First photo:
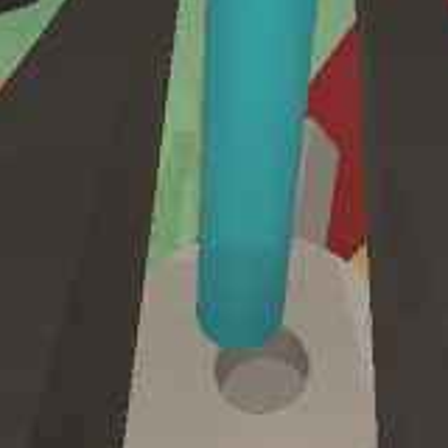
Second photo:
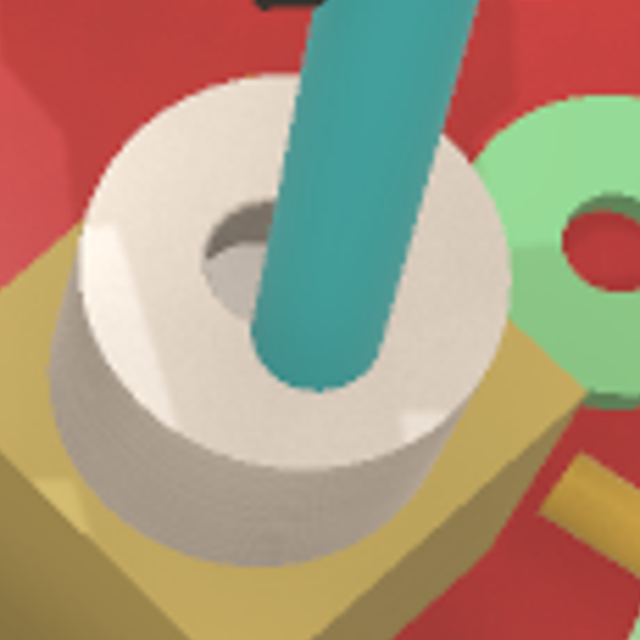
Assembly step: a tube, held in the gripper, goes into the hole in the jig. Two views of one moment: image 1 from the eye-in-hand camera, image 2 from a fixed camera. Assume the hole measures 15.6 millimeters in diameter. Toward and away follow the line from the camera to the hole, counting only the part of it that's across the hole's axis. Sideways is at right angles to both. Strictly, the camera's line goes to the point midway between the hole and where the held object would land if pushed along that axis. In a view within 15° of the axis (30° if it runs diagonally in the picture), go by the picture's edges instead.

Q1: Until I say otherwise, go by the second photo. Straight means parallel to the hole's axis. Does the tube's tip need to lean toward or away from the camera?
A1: It needs to lean toward the camera.

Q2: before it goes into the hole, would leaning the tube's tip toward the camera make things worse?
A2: no

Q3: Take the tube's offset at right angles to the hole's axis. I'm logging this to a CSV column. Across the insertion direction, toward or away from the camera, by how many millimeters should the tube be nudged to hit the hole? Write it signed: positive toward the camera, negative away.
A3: -6.7

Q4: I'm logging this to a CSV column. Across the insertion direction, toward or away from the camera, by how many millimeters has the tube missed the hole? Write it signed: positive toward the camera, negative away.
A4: 6.7

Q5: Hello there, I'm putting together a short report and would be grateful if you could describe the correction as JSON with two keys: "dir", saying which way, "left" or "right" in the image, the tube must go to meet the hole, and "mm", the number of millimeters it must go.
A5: {"dir": "left", "mm": 7.9}

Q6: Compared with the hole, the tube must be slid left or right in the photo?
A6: Left

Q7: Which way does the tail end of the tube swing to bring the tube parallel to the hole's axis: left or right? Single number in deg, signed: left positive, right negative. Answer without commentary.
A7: -5

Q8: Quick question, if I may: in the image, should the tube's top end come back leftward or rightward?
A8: It should come back 5° rightward.

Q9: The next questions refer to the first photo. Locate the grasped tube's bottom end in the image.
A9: (240, 309)

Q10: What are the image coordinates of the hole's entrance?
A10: (261, 364)

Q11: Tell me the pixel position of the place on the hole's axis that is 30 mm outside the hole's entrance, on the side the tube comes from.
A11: (254, 250)

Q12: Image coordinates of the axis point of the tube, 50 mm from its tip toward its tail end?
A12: (254, 105)

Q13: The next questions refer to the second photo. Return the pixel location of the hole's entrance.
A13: (272, 261)

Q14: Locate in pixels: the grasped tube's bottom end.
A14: (317, 331)

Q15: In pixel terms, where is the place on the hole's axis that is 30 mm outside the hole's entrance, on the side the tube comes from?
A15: (321, 139)

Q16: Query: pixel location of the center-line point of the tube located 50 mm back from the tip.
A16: (365, 130)

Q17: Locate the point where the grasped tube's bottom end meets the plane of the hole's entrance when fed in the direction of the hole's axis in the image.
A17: (315, 334)

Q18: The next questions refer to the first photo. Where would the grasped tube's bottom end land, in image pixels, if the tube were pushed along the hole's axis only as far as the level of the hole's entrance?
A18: (240, 312)
